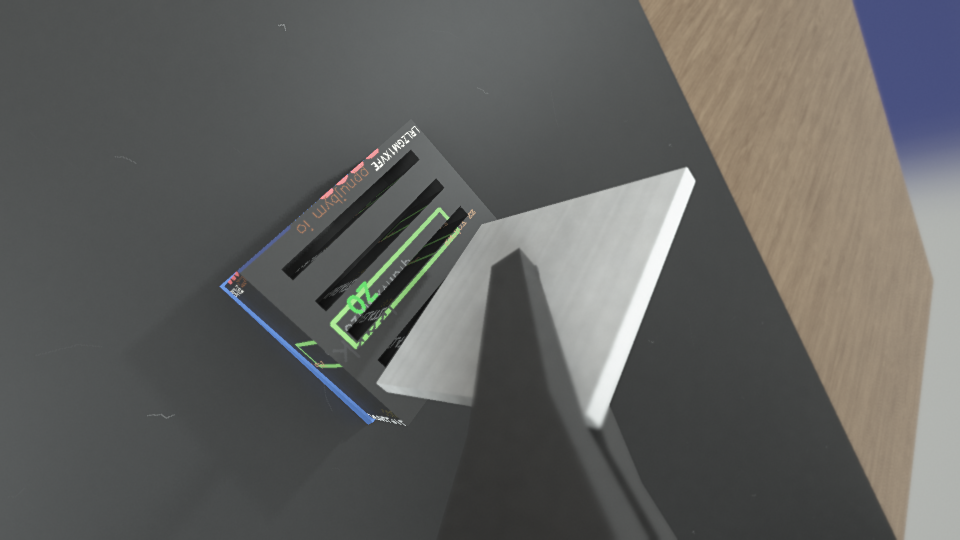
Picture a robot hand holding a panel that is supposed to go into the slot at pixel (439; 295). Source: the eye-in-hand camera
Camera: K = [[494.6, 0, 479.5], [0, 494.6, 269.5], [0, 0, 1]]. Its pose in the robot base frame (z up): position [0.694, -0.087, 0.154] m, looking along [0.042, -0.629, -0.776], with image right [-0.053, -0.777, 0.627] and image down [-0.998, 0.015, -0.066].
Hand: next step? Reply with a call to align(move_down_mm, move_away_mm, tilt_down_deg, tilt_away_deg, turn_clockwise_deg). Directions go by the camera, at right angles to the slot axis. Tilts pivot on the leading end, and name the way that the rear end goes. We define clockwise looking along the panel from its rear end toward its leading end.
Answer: align(-1.4, 9.4, -4, -5, 5)

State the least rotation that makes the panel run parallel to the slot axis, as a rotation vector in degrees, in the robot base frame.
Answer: [-6, 4, 0]

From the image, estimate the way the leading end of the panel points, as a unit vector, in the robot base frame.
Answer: [-0.04, 0.01, -1.00]

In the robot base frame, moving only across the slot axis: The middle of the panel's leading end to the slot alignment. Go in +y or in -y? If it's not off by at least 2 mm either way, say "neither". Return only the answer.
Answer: -y
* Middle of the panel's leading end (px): (438, 300)
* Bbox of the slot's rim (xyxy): [377, 232, 491, 369]
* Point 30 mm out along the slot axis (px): (497, 279)
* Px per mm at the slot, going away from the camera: 2.9
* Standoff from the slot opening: 15.4 mm
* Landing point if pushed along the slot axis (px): (412, 306)
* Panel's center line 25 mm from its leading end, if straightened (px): (492, 287)
